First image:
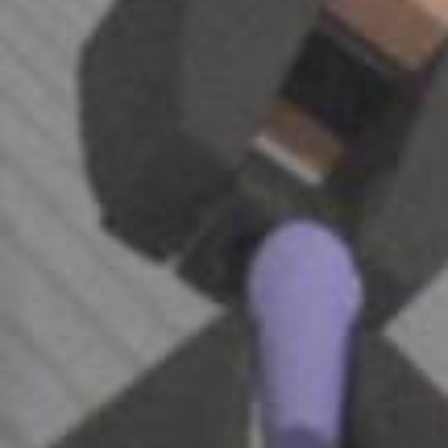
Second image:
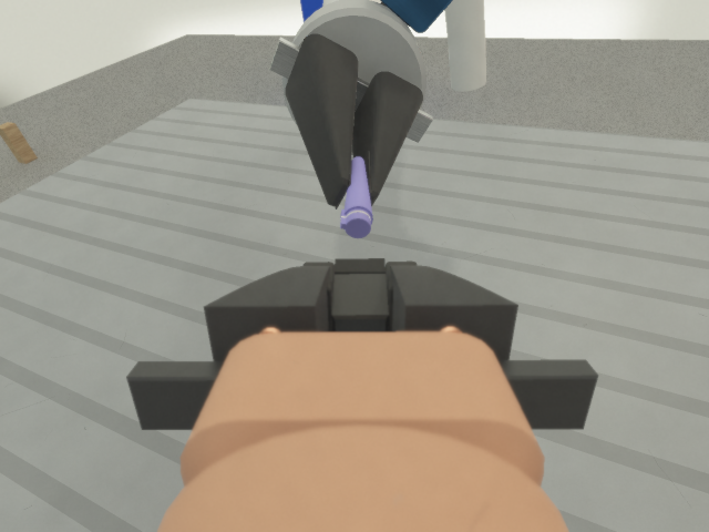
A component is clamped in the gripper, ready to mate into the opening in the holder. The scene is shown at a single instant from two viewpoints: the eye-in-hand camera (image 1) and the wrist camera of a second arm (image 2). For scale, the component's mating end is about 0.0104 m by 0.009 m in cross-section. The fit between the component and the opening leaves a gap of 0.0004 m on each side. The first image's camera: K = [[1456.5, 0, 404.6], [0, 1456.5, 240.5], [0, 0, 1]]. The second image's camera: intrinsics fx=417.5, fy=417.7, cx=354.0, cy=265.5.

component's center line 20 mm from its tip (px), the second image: (357, 195)
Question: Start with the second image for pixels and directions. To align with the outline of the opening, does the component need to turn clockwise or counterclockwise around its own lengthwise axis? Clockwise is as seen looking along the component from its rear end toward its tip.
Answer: clockwise
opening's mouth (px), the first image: (259, 270)
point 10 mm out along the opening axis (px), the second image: (359, 252)
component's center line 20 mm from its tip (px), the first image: (300, 335)
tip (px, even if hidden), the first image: (302, 262)
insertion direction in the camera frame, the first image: [-0.06, -0.32, 0.94]
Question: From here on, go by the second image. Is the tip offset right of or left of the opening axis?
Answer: left
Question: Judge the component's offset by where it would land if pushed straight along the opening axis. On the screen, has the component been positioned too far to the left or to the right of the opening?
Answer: It has been positioned too far to the left.
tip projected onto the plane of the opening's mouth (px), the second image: (358, 255)
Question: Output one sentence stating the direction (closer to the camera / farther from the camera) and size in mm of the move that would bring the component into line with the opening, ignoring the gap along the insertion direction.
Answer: Move it 7.6 mm farther from the camera.
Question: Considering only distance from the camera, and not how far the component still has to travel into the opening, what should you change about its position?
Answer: Move it farther from the camera
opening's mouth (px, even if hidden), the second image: (359, 273)
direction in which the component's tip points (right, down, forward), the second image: [0.00, 0.68, -0.73]
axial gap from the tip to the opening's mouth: 13.7 mm
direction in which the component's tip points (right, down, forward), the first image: [-0.06, -0.32, 0.94]
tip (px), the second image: (357, 228)
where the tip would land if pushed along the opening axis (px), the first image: (302, 222)
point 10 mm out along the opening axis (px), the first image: (256, 301)
